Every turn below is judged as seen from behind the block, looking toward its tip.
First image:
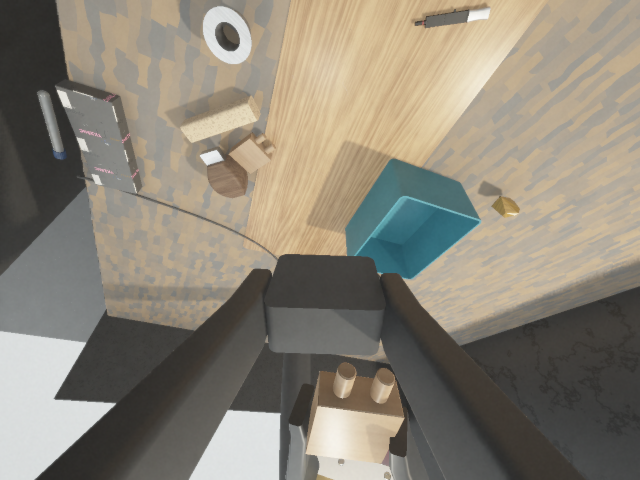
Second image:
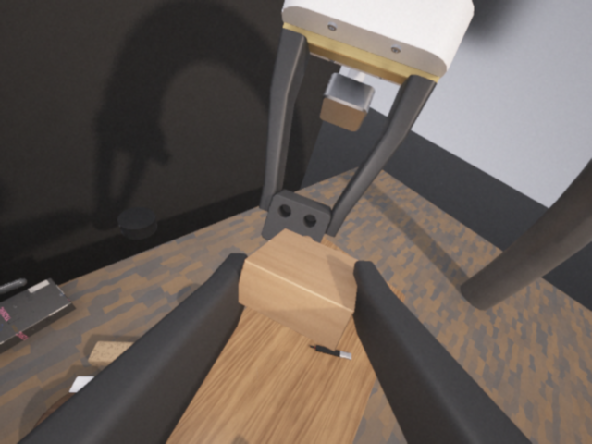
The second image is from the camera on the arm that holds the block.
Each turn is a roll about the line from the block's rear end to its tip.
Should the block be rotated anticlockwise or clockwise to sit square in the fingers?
anticlockwise

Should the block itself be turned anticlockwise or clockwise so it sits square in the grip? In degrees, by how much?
anticlockwise, 16°
